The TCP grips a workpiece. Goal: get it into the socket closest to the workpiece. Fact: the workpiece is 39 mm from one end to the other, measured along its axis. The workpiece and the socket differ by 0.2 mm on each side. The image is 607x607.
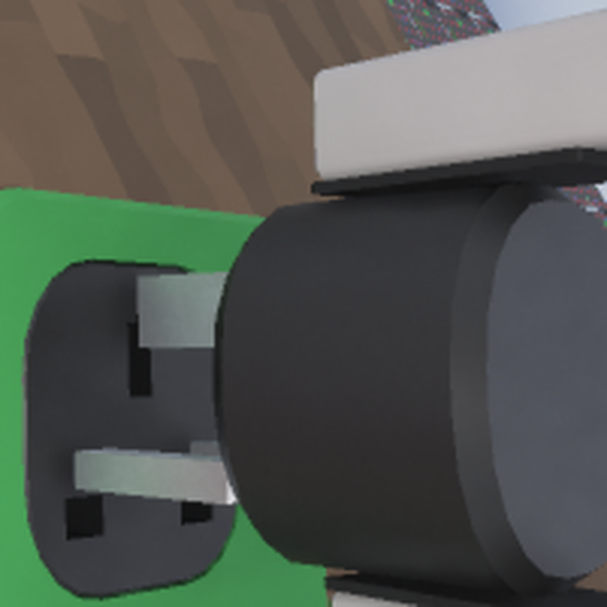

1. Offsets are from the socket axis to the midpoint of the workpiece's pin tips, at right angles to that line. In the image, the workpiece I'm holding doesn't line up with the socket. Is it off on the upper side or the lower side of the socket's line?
upper
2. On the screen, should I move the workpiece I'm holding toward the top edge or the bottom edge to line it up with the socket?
bottom
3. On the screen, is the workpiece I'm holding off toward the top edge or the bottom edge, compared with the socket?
top
